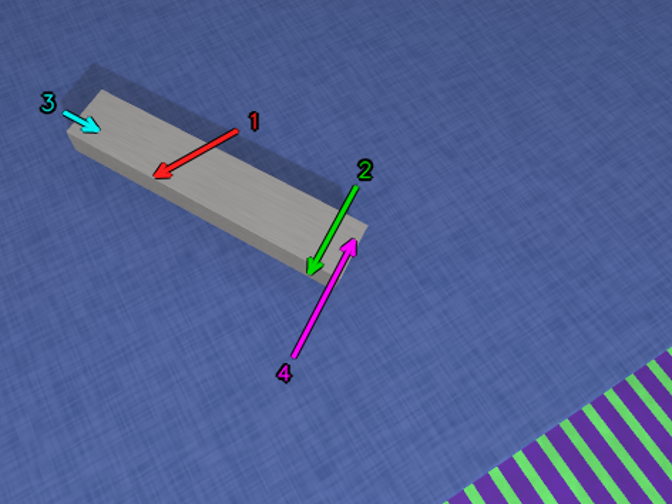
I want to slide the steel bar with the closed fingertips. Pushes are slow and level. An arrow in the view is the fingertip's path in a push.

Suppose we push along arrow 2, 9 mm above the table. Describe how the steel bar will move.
It slides, and turns clockwise by about 20° (seen from above).
